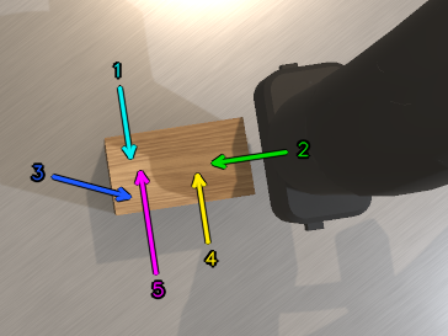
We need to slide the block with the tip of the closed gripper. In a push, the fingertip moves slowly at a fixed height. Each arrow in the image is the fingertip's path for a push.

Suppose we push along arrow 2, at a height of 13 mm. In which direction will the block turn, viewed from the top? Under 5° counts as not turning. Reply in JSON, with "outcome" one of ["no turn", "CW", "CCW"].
{"outcome": "no turn"}
